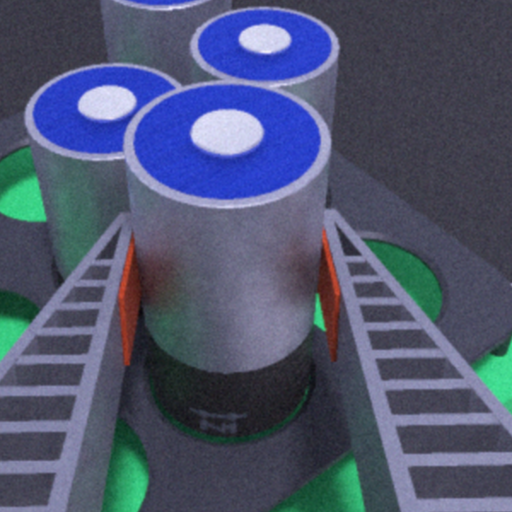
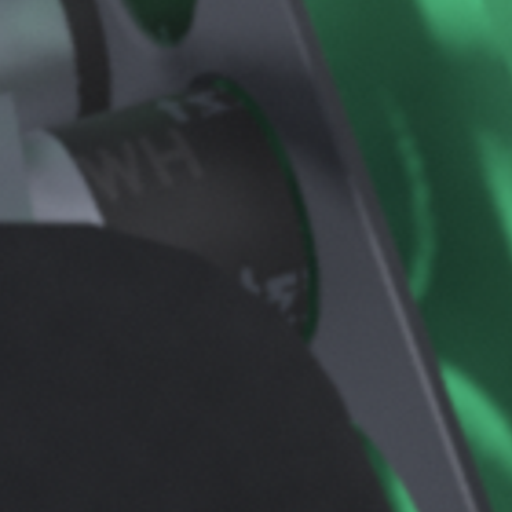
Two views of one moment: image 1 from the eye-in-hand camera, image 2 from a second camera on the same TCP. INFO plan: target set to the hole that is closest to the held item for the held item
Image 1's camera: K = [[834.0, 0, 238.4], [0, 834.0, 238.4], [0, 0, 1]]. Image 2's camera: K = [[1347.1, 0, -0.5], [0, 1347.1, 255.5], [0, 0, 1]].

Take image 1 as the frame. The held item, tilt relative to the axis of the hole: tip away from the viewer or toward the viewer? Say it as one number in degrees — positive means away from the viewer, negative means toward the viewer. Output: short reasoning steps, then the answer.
Tip at (230, 370)
50 mm back along its center line: (227, 189)
If it were straight, that would be at (228, 189)
The difference has a component of 0.0 px toward the viewer
At about 3.89 px/mm, that's 0.0 / 3.89 = 0.0 mm
Its back end leans asin(0.0 / 50) = 0° that way
=> 0
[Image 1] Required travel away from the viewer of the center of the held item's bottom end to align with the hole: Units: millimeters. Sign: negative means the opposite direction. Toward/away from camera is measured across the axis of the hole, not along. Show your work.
Image 1: tip at (230, 370), hole at (229, 370)
Image 2: tip at (239, 220), hole at (240, 221)
Let g be the gap along the axis, d the offset away from image 1's camera, and s the offset to the right in image 1
s ≈ 0.3 mm
In image 1 it looks 0.1 mm out along the axis: 0.6 g + 0.8 d = 0.1
In image 2 it looks 0.1 mm out along the axis: 0.92 g + 0.34 d - 0.19 s = 0.1
Solving: g = 0.2 mm, d = 0.0 mm
=> 0.0
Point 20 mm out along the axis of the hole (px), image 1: (228, 307)
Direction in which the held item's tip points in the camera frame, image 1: [0.00, 0.72, 0.70]
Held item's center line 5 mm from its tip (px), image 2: (201, 231)
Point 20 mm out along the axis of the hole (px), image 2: (84, 267)
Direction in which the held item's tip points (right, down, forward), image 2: [0.94, -0.27, 0.21]
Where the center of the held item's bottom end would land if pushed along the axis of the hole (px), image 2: (240, 219)
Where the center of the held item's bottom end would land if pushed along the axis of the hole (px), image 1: (230, 370)
